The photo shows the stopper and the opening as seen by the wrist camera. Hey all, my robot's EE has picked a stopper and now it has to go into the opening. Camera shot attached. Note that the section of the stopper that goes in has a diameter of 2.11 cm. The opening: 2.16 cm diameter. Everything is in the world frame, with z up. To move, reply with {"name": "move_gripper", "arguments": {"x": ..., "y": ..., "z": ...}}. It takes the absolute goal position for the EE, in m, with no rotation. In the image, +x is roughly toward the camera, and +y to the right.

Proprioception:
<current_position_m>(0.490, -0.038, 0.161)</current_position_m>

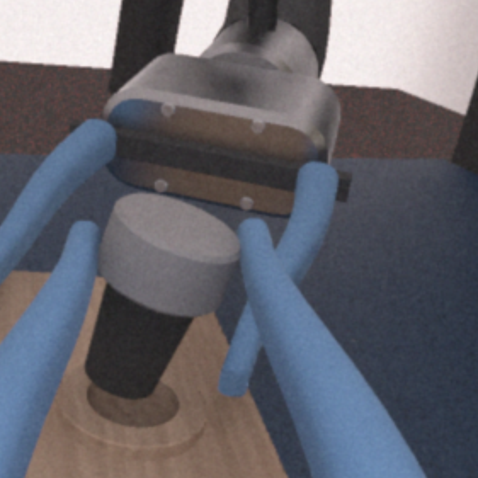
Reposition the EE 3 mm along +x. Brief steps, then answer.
Now at (0.490, -0.038, 0.161)
Move by (0.003, 0.000, 0.000)
x: 0.490 + 0.003 = 0.493
y: -0.038 + 0.000 = -0.038
z: 0.161 + 0.000 = 0.161
Final answer: {"name": "move_gripper", "arguments": {"x": 0.493, "y": -0.038, "z": 0.161}}
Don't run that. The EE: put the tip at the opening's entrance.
{"name": "move_gripper", "arguments": {"x": 0.494, "y": -0.034, "z": 0.158}}
